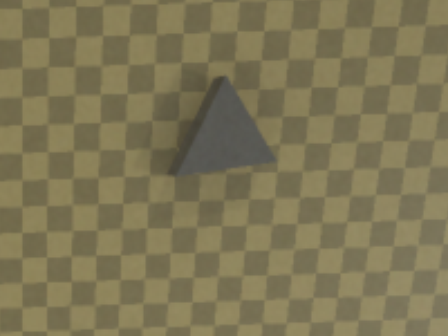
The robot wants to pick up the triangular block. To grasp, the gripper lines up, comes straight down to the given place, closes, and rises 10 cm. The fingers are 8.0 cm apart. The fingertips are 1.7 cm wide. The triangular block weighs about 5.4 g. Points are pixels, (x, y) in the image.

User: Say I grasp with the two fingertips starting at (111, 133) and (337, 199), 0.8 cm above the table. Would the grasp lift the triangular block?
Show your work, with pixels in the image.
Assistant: Way in: clear.
The fingers overlap it by 0.5 cm from their tips.
Width at the pads: 2.9 cm
Once gripped, the pads press on it head-on.
Weight: about 5.4 g
Center of mass: (220, 138), 0.6 cm horizontally from the middle of where it's gripped
The pads can hold that.
Answer: Yes.
